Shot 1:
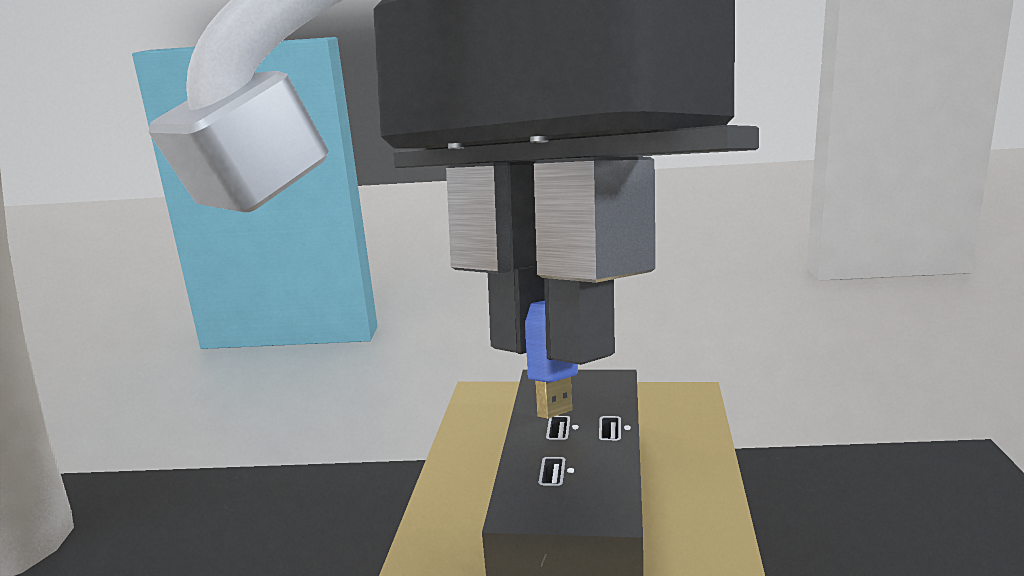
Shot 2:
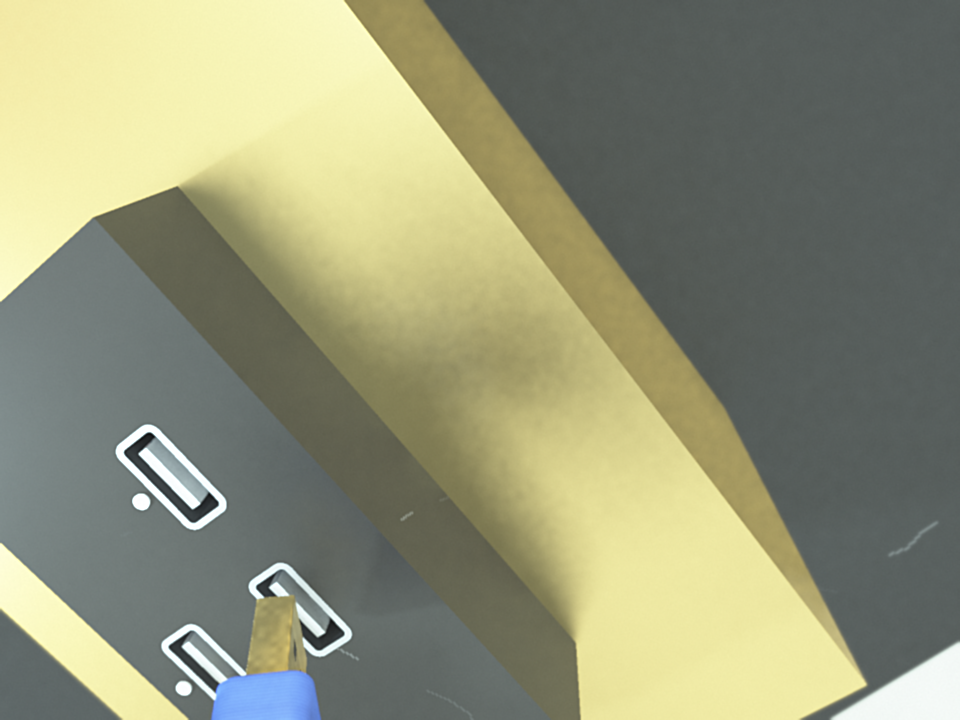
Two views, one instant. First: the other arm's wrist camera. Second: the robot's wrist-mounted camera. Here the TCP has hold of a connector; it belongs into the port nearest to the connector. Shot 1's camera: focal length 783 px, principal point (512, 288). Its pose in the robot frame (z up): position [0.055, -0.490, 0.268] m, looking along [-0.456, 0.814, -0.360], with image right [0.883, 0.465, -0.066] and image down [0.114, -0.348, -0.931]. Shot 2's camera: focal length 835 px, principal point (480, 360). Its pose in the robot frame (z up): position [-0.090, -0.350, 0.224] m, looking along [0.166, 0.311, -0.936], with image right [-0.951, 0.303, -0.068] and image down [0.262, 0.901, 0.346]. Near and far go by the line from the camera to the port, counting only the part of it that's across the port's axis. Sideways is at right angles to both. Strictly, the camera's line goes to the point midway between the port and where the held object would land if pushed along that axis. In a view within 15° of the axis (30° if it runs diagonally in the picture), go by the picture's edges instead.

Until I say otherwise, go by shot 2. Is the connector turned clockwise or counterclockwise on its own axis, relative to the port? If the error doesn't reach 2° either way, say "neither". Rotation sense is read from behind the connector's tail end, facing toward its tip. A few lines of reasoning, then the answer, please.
Across its tip, its midline runs from (264, 631) to (301, 627)
Matched to the port, that would run from (269, 638) to (296, 620)
So it's rolled about 37° clockwise
=> clockwise
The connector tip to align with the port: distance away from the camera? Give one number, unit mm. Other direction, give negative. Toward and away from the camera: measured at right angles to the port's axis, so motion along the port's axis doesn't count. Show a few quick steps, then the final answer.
Shot 2: tip at (282, 629), port at (300, 610)
Shot 1: tip at (555, 413), port at (558, 427)
Let g be the gap along the axis, d the offset away from shot 2's camera, and s the offset to the right in shot 2
s ≈ -1.1 mm
In shot 2 it looks 2.8 mm out along the axis: 0.64 g + 0.77 d + 0.01 s = 2.8
In shot 1 it looks -0.8 mm across the axis (right is positive): 0.92 d - 0.38 s = -0.8
Solving: g = 6.0 mm, d = -1.3 mm
=> +1.3
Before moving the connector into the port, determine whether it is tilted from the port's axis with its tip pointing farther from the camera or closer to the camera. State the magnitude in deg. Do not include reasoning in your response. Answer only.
closer, 6°
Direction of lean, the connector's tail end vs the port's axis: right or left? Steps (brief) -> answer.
Tip at (282, 629)
10 mm back along its center line: (275, 699)
If it were straight, that would be at (256, 687)
The difference has a component of 21.6 px right
At about 8.9 px/mm, that's 21.6 / 8.9 = 2.4 mm
Its tail end leans asin(2.4 / 10) = 14° that way, so its tip points left
=> right
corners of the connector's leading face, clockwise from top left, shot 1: (537, 417), (562, 408), (572, 410), (547, 419)
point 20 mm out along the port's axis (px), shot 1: (555, 371)
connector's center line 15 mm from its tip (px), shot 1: (552, 367)
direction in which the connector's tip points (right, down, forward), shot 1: [0.06, 0.99, 0.10]
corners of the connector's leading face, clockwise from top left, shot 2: (256, 596), (294, 593), (307, 659), (271, 663)
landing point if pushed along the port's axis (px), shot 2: (295, 599)
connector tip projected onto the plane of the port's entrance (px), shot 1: (556, 430)
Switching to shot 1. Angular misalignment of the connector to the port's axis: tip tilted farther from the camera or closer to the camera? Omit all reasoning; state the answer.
closer
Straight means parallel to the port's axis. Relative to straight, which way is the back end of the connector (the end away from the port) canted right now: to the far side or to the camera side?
Far side
